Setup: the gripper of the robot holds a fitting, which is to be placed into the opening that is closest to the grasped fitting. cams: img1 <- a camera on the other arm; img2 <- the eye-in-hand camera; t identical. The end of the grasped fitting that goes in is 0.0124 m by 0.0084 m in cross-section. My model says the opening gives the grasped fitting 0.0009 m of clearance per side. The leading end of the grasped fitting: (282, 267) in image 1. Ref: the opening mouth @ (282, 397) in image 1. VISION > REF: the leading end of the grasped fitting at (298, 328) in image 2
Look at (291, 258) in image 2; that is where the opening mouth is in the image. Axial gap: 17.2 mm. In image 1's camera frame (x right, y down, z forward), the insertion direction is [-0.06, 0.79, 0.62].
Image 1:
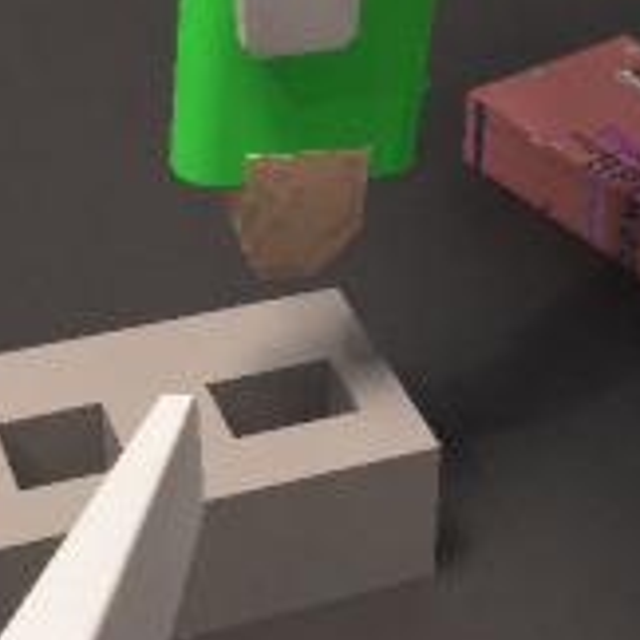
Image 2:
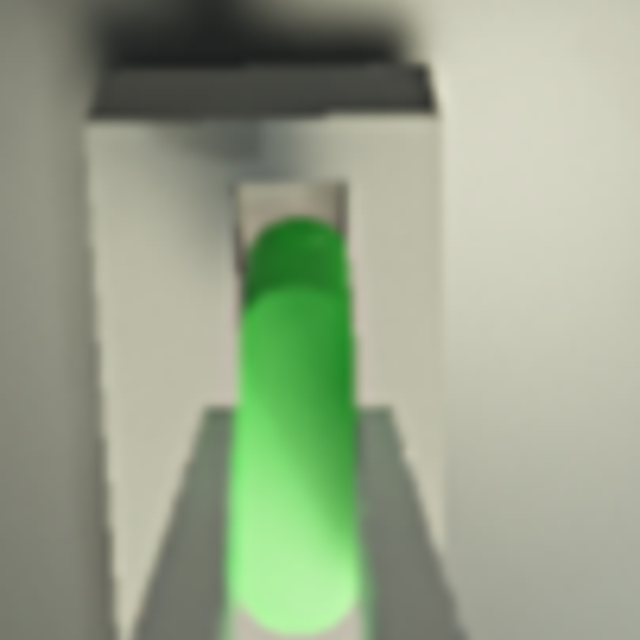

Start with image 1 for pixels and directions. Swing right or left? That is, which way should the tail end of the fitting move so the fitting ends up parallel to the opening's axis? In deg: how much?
5.6 degrees left
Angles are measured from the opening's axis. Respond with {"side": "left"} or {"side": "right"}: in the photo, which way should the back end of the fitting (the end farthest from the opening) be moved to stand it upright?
{"side": "left"}
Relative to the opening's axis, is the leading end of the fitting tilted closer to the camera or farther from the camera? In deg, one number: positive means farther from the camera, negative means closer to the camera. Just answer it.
-1.9
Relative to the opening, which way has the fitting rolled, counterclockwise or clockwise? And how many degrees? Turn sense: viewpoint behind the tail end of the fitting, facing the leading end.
1.5 degrees clockwise
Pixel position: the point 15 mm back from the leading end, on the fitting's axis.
(295, 137)
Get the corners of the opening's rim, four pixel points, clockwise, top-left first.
(205, 384), (328, 358), (360, 411), (234, 439)
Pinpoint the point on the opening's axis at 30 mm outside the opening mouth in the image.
(279, 156)
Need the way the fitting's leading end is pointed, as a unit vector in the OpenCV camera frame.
[-0.15, 0.80, 0.58]
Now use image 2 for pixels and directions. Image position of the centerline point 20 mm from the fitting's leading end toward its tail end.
(298, 399)
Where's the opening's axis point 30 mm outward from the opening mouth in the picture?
(290, 387)
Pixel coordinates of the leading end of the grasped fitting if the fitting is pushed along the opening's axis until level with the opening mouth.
(298, 258)
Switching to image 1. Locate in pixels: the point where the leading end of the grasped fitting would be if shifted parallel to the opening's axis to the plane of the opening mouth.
(284, 400)
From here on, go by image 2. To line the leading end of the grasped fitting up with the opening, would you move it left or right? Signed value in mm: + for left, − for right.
0.6
